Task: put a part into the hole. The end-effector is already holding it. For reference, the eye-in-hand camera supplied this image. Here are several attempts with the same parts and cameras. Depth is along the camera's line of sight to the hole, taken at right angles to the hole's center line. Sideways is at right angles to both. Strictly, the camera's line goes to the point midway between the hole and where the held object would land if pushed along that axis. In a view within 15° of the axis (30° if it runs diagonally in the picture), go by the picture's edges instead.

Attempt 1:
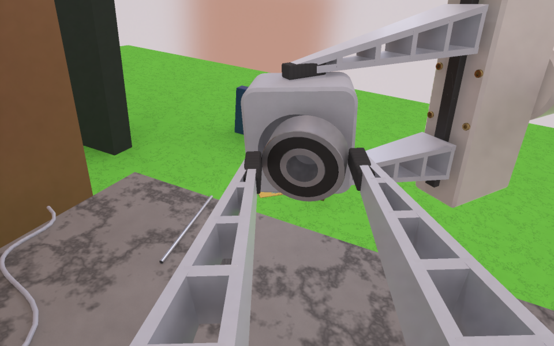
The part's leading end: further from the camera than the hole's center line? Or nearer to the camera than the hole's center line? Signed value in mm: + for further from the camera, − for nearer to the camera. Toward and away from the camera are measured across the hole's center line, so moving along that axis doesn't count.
-3
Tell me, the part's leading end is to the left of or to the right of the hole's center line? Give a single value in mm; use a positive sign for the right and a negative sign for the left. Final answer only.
6
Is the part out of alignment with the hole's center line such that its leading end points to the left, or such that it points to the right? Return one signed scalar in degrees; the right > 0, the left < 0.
9

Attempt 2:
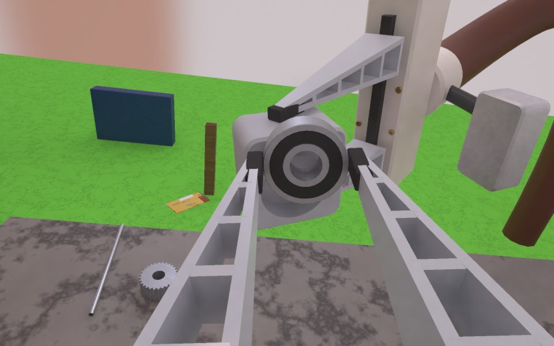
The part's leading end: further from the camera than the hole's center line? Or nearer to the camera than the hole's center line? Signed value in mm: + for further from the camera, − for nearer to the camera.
-19
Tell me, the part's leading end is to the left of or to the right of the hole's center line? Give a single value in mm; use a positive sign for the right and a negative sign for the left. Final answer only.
13
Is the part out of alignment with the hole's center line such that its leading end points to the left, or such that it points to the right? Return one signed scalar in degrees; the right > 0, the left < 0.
10

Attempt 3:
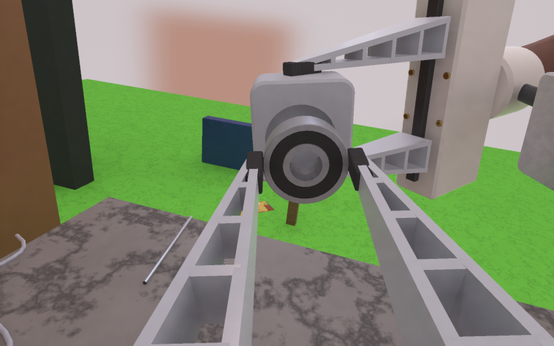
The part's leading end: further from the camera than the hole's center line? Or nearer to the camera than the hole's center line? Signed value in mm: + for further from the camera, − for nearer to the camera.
0
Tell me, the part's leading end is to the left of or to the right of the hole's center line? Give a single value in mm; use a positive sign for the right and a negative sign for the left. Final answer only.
0
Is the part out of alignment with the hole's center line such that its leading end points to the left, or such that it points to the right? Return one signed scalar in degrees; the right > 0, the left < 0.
0

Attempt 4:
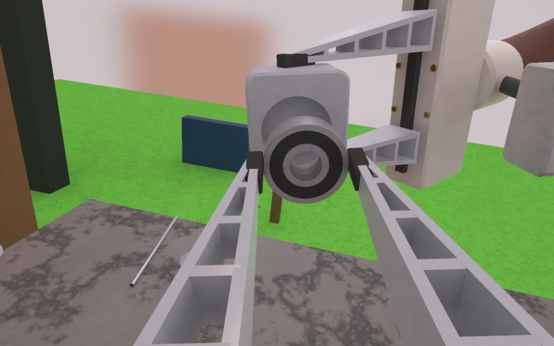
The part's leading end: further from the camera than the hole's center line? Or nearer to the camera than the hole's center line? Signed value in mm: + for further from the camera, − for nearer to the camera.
4
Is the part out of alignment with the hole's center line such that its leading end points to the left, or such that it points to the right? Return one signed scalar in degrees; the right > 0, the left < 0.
3

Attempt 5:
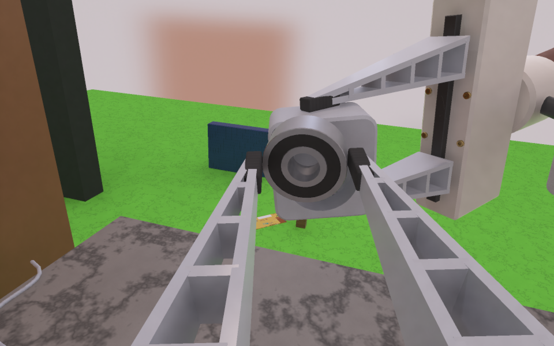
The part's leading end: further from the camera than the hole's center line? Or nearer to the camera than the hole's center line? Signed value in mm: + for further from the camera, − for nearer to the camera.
-19
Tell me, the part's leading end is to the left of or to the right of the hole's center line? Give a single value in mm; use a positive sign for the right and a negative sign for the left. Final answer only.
-4
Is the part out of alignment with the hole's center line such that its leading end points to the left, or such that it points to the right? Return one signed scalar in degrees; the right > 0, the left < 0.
12

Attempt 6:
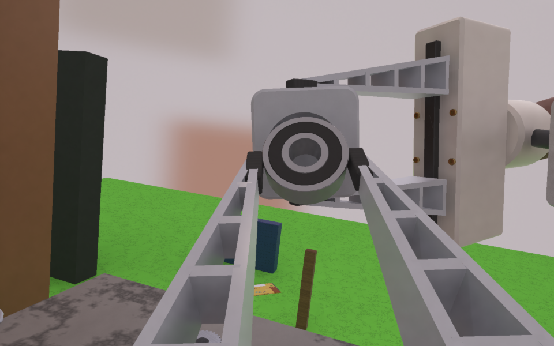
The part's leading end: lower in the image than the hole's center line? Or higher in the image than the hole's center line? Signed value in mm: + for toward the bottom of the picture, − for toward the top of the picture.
7
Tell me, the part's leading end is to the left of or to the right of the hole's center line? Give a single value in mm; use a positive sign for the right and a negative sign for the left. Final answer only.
0
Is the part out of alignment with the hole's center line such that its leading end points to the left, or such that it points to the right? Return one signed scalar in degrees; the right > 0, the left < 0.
3

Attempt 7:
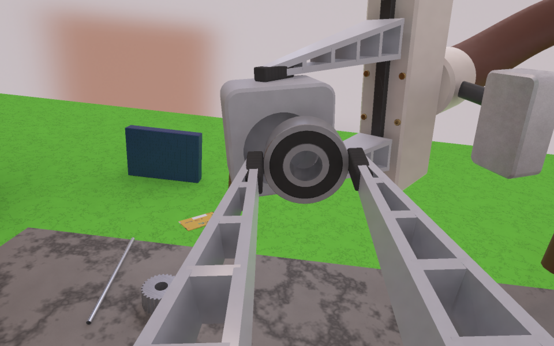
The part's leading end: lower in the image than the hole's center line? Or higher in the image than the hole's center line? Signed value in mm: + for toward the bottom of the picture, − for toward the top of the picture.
-1
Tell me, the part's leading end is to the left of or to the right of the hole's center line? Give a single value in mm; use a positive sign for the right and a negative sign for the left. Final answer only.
8
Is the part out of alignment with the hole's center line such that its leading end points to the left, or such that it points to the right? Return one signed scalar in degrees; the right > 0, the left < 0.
13

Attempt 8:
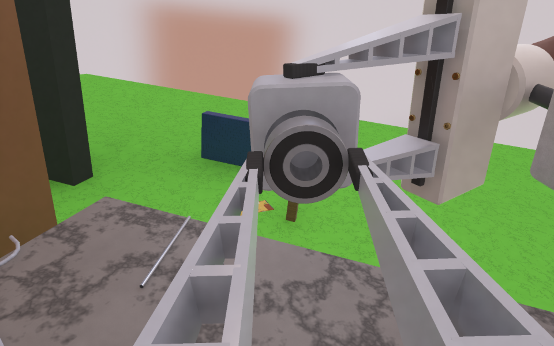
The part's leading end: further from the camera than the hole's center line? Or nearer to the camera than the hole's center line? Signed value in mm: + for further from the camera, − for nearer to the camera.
0
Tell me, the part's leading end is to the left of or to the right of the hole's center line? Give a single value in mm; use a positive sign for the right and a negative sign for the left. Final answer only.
0
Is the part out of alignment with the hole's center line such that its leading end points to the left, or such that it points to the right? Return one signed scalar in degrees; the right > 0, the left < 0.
0
